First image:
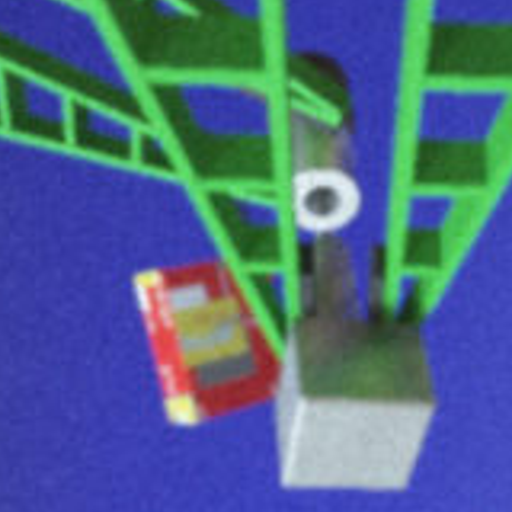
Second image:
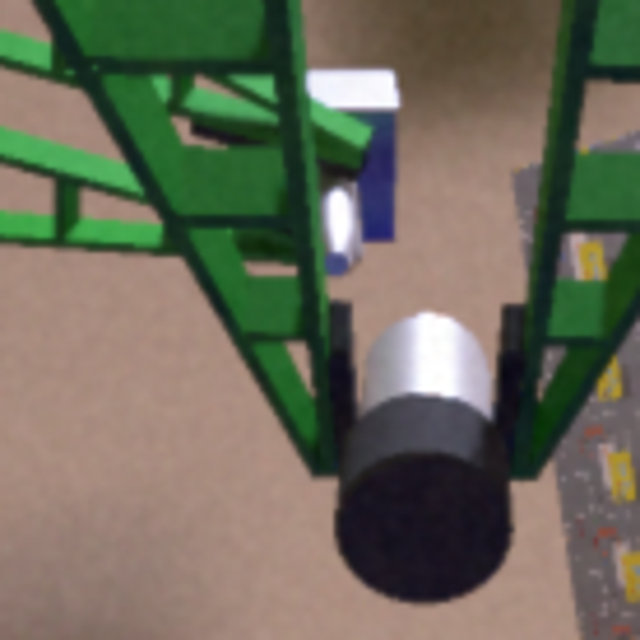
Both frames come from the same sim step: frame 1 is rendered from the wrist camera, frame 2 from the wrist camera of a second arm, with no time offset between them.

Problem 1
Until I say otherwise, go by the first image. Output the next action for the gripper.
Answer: Swing the grasped part's tail end 4° farther from the camera, pivoting on its tip. Move the grasped part 11.6 mm farther from the camera. Then guide it straight in.
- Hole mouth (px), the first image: (322, 201)
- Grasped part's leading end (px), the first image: (326, 237)
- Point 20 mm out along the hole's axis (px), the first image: (333, 281)
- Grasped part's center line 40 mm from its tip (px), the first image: (353, 424)
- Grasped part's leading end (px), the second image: (335, 264)
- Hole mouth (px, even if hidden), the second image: (425, 374)
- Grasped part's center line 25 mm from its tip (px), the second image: (331, 187)
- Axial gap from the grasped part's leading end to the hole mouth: 21.6 mm
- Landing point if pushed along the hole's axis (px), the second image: (324, 343)
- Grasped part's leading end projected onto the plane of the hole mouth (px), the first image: (313, 148)
